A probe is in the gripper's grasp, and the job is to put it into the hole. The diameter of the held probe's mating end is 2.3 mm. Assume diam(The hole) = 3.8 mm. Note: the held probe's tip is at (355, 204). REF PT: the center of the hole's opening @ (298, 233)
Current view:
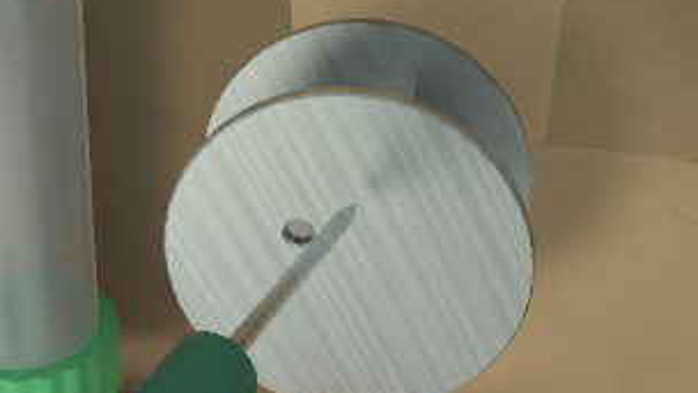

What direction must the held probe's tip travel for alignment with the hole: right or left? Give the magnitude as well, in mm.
Left, 6.1 mm
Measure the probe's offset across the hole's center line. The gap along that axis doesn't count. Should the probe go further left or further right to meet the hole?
left
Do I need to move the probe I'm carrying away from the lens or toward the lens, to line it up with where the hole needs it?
I need to move it away from the lens.
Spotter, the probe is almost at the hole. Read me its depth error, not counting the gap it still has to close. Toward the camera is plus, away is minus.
+8.1 mm
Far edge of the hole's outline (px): (295, 245)
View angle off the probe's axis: 34°
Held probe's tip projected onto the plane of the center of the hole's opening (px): (357, 193)
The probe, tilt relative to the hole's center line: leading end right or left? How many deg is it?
Right, 15°
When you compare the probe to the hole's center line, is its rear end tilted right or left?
Left
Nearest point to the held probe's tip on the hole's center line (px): (295, 244)
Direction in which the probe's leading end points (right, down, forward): [0.45, -0.59, 0.67]
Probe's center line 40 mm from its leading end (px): (210, 376)
